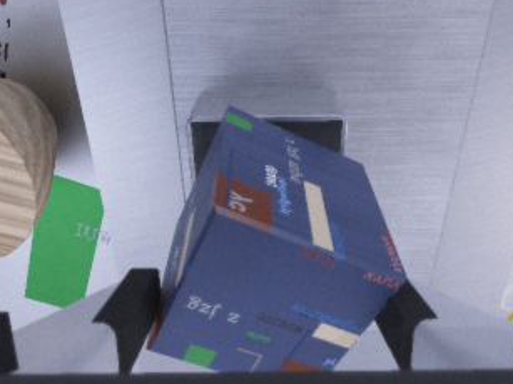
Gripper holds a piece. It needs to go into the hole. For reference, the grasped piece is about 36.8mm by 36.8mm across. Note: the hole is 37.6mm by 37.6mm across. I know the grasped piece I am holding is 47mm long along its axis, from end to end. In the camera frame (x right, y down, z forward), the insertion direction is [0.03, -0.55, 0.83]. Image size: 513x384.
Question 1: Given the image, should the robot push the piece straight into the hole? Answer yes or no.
No. Turn the piece 26 degrees counterclockwise, as seen from its back end. Then slide it straight in.
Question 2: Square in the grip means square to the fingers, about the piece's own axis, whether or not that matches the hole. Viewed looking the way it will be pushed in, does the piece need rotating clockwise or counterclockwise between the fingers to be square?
counterclockwise
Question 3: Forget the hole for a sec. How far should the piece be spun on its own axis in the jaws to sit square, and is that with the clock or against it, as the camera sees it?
26 degrees against the clock
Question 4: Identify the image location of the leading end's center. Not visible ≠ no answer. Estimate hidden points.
(265, 193)
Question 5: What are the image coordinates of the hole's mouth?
(266, 189)
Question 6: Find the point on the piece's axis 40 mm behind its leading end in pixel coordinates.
(268, 294)
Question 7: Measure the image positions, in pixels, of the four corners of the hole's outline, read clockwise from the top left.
(190, 121), (342, 120), (332, 247), (202, 247)
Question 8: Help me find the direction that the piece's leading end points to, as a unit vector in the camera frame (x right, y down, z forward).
[0.01, -0.58, 0.81]
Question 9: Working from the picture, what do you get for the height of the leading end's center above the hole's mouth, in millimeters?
2.0 mm
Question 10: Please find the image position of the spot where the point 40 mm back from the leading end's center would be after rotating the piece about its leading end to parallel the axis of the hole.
(262, 288)
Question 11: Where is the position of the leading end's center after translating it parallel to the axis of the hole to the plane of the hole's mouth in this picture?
(265, 190)
